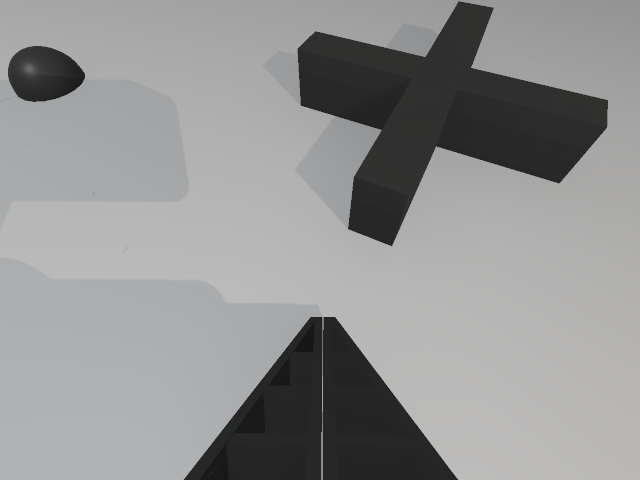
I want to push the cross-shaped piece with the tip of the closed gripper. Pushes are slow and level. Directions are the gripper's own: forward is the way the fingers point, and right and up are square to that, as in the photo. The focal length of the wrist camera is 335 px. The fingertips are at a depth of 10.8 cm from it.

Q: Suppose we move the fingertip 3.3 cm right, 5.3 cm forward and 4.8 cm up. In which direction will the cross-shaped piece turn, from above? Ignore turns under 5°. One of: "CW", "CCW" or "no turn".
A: no turn
